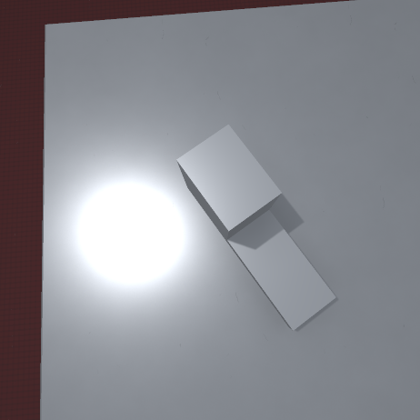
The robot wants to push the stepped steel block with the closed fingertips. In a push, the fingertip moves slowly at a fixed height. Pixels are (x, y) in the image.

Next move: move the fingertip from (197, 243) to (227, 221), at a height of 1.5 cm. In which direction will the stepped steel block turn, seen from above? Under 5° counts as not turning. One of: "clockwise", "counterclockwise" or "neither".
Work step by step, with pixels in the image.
In the image, it goes mostly right.
The center of mass is at (240, 210).
The push's line passes through the center of mass.
Pushing right, through the center of mass, slides it with almost no turn.
Answer: neither
